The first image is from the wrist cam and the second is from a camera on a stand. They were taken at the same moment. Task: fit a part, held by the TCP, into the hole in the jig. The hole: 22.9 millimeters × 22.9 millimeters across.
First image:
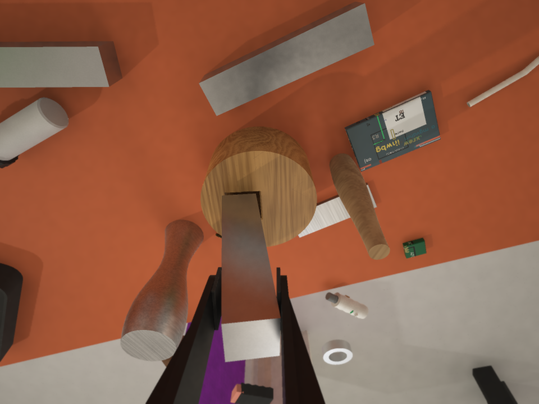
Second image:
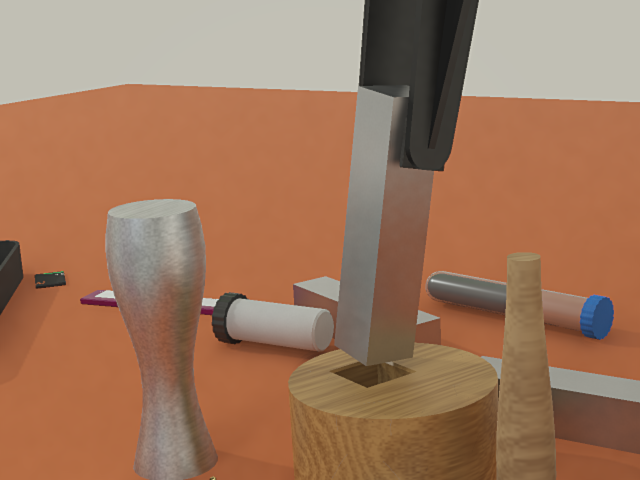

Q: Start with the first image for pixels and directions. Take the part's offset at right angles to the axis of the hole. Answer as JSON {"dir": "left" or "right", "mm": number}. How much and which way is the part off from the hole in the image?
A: {"dir": "left", "mm": 3}
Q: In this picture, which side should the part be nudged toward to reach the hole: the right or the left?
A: It should be nudged toward the right.
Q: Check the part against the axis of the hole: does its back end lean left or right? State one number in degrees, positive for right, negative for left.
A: 6
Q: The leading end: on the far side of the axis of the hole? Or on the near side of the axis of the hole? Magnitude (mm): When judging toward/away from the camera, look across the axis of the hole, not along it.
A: 2 mm to the near side
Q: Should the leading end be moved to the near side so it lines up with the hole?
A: no
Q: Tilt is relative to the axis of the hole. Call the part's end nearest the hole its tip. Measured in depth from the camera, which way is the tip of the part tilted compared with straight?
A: Away from the camera
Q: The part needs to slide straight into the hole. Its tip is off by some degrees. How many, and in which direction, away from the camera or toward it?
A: 6 degrees, away from the camera.
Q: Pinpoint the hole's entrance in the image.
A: (244, 206)
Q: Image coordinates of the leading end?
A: (239, 209)
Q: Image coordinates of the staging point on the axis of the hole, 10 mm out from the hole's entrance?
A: (243, 214)
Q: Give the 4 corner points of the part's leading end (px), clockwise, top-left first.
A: (221, 195), (255, 193), (256, 221), (224, 224)
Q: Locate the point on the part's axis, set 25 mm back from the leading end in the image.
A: (241, 229)
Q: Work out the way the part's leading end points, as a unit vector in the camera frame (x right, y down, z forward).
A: [-0.13, -0.48, 0.87]
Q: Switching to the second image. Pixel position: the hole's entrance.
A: (372, 371)
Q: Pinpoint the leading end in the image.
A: (373, 351)
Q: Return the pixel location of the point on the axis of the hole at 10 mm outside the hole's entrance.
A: (371, 347)
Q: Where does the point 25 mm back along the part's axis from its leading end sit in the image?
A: (379, 292)
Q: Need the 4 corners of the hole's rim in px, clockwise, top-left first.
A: (332, 371), (376, 357), (413, 371), (367, 386)
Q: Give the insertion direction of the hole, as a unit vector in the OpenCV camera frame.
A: [0.05, 0.97, 0.24]
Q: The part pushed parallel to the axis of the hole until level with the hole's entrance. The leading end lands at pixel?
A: (374, 367)
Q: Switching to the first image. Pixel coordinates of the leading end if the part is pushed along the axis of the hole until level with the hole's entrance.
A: (240, 203)
